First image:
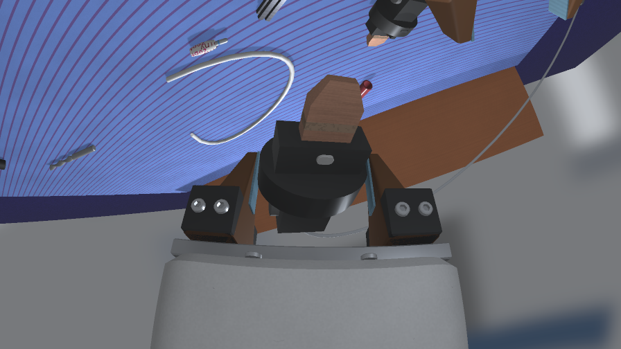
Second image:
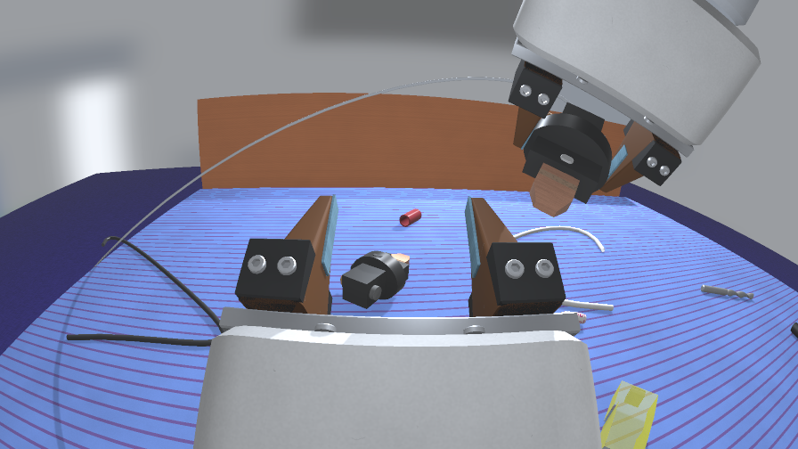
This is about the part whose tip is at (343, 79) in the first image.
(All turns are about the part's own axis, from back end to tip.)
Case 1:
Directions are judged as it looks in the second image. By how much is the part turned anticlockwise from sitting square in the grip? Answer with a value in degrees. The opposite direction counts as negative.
11
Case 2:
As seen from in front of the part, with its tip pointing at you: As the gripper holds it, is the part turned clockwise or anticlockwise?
Anticlockwise
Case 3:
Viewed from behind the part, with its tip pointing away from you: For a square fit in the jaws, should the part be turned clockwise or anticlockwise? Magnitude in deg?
11 deg anticlockwise
